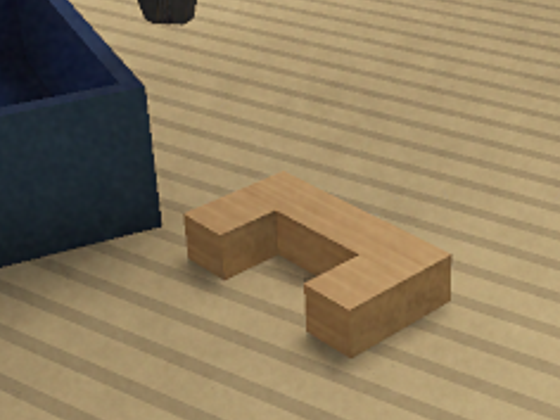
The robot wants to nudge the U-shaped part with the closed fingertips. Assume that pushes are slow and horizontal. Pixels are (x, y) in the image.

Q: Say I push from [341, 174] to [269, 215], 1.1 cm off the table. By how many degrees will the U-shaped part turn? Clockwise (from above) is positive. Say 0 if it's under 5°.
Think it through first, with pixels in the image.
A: In the image, it goes mostly left.
The center of mass is at [322, 252].
The push's line passes above the center of mass.
Pushing left, above the center of mass, turns it counterclockwise.
Answer: -21
